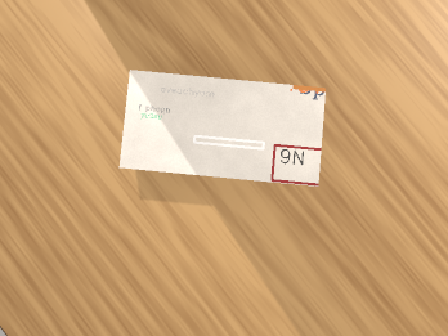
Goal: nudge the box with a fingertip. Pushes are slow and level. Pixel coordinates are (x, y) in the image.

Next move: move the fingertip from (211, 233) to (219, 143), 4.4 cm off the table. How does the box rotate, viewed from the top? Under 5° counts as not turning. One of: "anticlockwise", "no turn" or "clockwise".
no turn
